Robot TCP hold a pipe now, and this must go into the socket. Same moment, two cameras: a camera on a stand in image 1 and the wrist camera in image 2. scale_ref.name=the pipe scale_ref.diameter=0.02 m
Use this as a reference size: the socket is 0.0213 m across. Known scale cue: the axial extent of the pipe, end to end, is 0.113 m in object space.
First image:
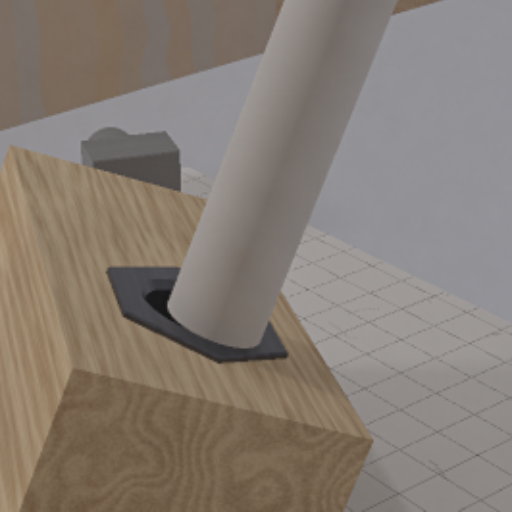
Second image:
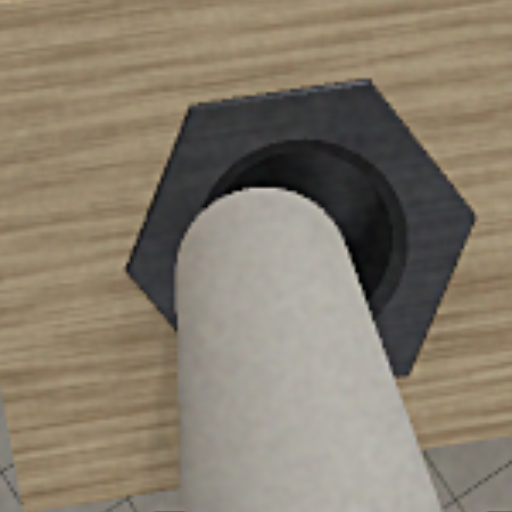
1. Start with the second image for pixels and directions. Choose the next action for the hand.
Move the pipe 4.5 mm right and 3.2 mm toward the top of the picture. Then push it straight in.
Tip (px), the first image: x=214, y=321
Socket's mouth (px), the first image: x=197, y=308
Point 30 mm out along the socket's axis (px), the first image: x=248, y=176
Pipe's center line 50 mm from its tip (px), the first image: x=303, y=95
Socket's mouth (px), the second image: x=302, y=244
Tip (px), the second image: x=263, y=272
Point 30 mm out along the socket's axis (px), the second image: x=321, y=314
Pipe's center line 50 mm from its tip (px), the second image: x=288, y=407
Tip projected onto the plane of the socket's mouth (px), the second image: x=262, y=272
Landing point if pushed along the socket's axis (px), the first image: x=213, y=322
